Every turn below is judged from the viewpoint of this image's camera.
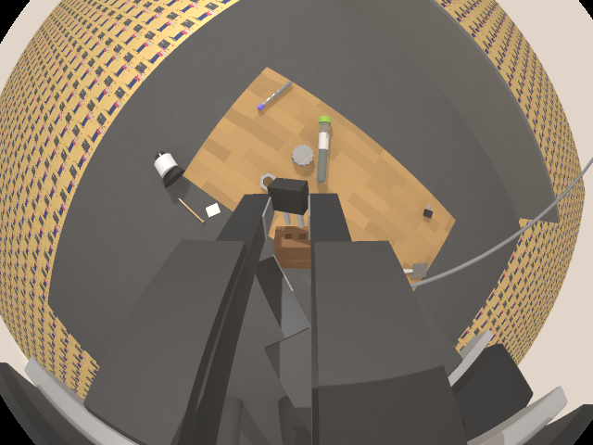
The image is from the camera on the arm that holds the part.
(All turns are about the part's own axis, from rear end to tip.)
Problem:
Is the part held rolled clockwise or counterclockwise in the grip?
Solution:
clockwise
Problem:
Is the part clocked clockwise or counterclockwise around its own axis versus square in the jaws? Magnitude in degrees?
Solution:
clockwise, 22 degrees
